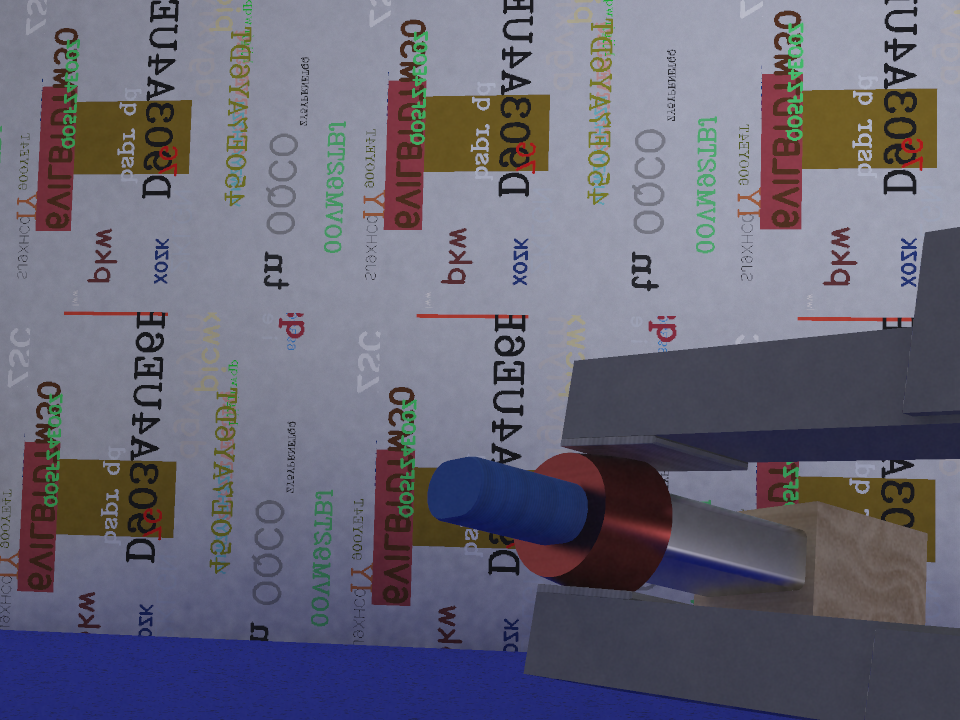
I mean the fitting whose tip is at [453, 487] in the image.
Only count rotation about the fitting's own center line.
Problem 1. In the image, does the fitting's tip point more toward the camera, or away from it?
Toward
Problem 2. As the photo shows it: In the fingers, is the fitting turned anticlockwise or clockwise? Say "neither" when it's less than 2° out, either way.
Anticlockwise
